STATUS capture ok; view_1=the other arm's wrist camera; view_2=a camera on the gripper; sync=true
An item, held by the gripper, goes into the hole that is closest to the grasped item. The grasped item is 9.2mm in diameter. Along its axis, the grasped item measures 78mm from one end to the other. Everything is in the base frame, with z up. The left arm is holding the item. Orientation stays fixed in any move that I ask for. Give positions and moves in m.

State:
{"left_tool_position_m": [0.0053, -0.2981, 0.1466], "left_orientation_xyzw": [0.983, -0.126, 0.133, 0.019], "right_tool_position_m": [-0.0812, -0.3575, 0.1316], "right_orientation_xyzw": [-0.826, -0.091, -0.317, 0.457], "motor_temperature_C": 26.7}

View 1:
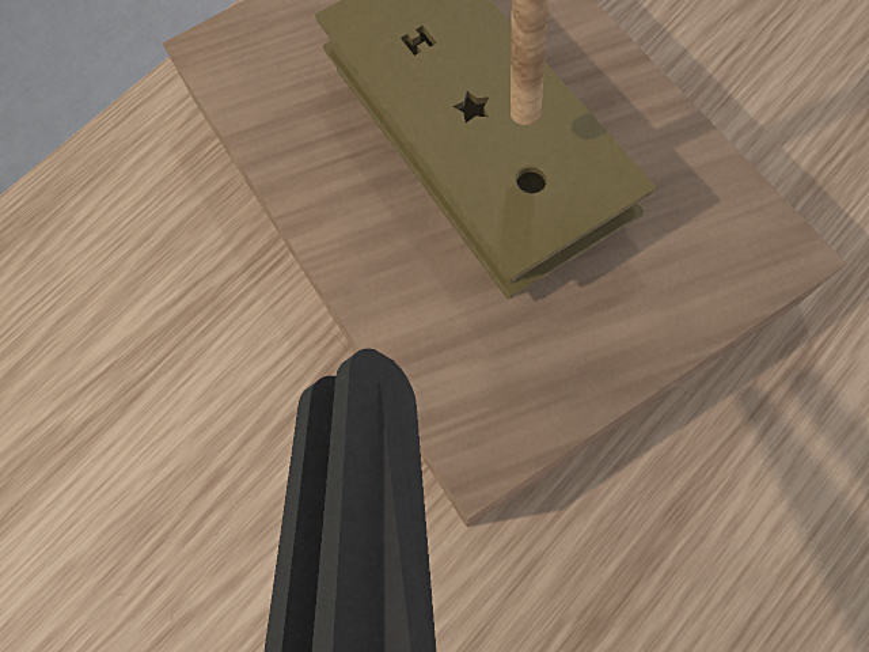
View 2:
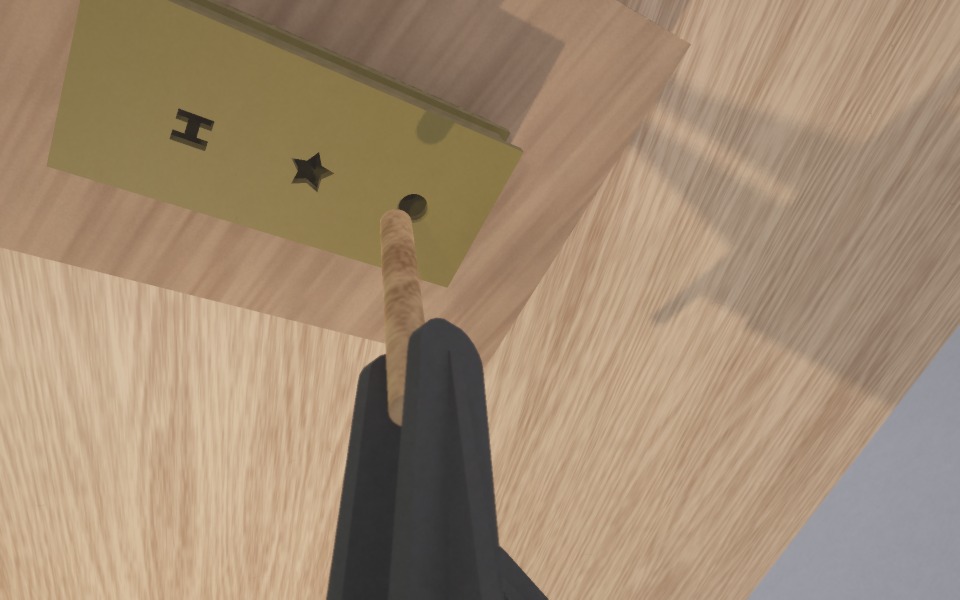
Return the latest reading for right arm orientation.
[-0.826, -0.091, -0.317, 0.457]
